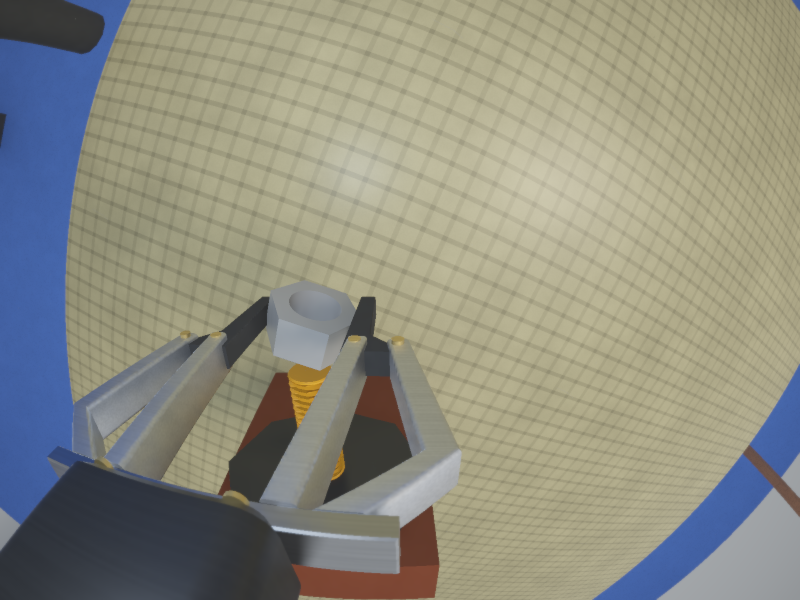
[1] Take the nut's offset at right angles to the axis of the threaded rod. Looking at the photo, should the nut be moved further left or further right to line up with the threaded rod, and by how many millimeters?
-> Further left, 0.9 mm
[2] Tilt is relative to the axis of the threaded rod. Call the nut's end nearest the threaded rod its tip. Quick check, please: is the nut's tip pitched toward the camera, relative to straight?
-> No
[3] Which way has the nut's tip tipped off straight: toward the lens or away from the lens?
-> Away from the lens, by 13°.
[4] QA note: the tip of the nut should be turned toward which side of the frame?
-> Right
